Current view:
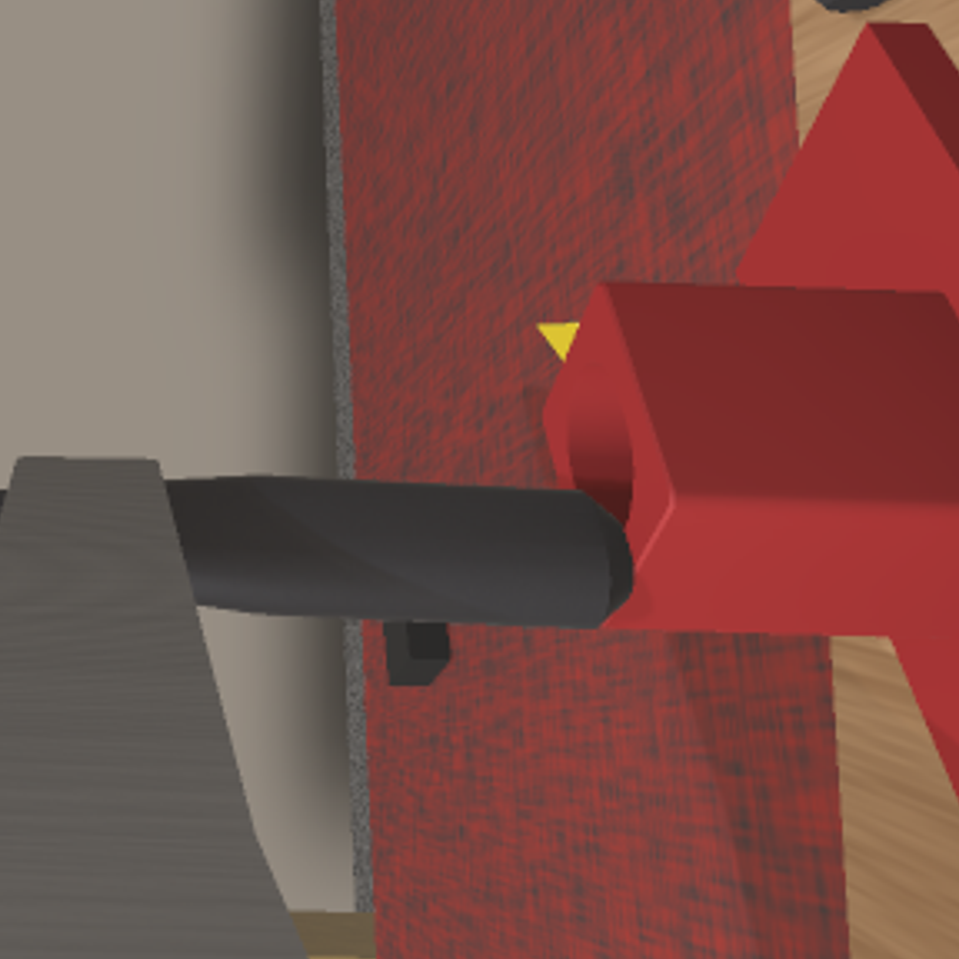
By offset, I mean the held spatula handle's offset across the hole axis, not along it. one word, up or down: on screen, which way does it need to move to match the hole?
up

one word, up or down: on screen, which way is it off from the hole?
down

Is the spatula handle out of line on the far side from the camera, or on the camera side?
On the camera side, 5.5 mm.

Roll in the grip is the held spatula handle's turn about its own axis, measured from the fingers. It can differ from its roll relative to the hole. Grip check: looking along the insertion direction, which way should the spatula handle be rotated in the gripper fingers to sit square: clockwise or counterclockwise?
Counterclockwise

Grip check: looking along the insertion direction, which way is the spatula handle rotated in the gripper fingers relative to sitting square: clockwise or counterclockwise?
Clockwise
